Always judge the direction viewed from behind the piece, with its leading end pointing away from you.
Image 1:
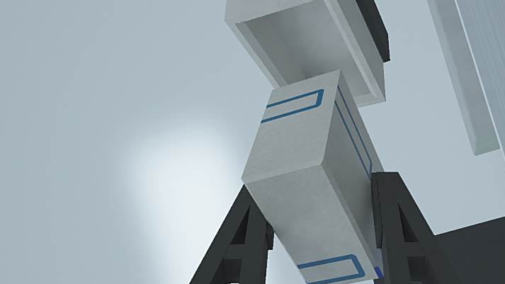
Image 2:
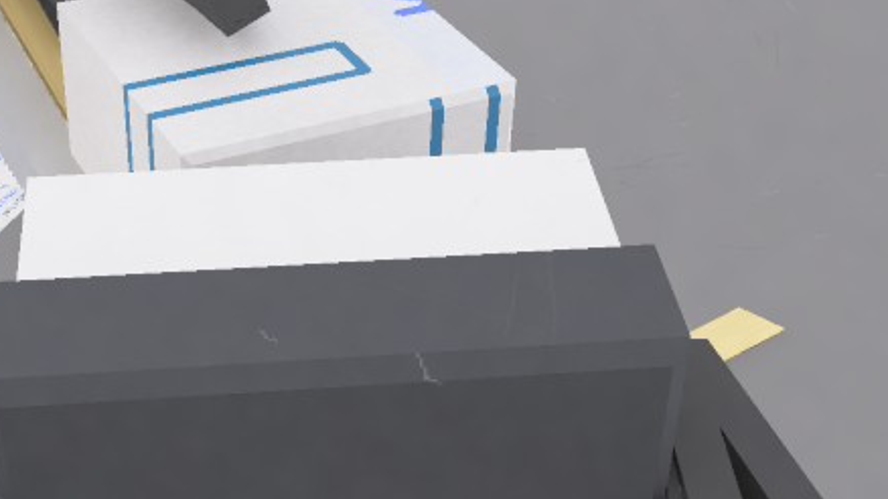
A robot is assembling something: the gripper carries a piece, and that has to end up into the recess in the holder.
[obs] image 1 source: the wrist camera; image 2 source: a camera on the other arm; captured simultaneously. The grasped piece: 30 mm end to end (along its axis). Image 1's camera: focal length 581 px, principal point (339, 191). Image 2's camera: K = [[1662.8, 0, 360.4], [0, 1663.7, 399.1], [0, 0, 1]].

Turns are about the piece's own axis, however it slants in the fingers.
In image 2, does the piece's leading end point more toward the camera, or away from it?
Toward
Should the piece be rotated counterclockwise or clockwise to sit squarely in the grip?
Clockwise
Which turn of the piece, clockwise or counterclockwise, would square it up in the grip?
Clockwise
